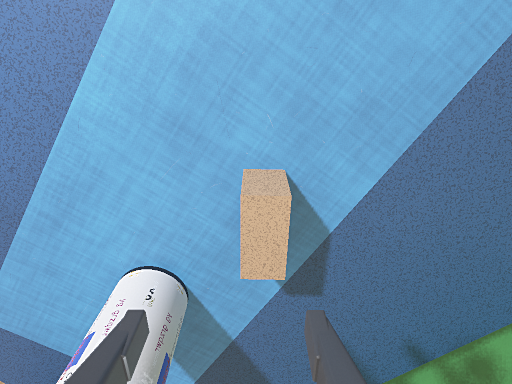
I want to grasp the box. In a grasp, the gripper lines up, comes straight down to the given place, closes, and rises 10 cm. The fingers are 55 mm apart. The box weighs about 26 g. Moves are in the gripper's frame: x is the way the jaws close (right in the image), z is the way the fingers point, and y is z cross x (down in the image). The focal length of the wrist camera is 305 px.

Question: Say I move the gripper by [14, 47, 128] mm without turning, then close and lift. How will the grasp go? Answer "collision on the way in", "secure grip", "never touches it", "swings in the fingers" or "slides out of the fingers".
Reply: secure grip
